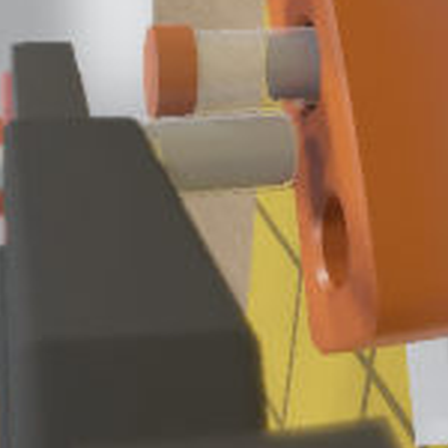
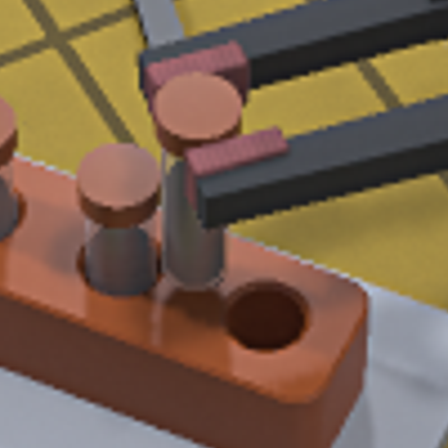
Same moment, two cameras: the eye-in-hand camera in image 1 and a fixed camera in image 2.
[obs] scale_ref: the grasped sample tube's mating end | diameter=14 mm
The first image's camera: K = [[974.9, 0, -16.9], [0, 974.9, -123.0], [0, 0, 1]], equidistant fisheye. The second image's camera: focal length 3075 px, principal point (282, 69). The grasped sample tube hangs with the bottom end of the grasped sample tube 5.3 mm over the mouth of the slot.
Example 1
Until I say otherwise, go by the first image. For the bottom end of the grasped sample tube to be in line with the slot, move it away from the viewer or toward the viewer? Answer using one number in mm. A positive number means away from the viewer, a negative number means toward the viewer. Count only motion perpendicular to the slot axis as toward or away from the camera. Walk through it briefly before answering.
The first image: tip at (290, 148), slot at (329, 242)
The second image: tip at (194, 267), slot at (265, 316)
Let g be the gap along the axis, d the offset away from the first image's camera, and s the offset downward in the first image
s ≈ -16.5 mm
In the first image it looks 5.5 mm out along the axis: 0.95 g + 0.33 d + 0.02 s = 5.5
In the second image it looks 9.6 mm out along the axis: 0.6 g - 0.63 d - 0.48 s = 9.6
Solving: g = 5.3 mm, d = 2.4 mm
So: -2.4
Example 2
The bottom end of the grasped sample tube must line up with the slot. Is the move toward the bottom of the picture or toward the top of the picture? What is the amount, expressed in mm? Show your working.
Tip at (290, 148), slot at (329, 242)
Gap along the axis ≈ 5.3 mm
Pushed straight in, it lands at (319, 146)
Its miss has a component of 96.4 px toward the top of the picture
Scale that way ≈ 5.83 px/mm
Offset = 96.4 / 5.83 = 16.5 mm
So: Down, 16.5 mm
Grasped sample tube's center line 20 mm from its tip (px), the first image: (176, 157)
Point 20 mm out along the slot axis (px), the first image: (213, 252)
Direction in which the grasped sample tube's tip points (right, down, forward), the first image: [1.00, -0.03, 0.00]
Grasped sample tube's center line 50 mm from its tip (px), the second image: (198, 106)
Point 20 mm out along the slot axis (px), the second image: (266, 254)
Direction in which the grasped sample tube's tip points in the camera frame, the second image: [-0.03, 0.66, 0.75]
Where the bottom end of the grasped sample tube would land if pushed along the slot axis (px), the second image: (194, 283)
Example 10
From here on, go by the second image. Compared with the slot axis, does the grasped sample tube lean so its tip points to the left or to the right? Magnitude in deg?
Left, 1 degree
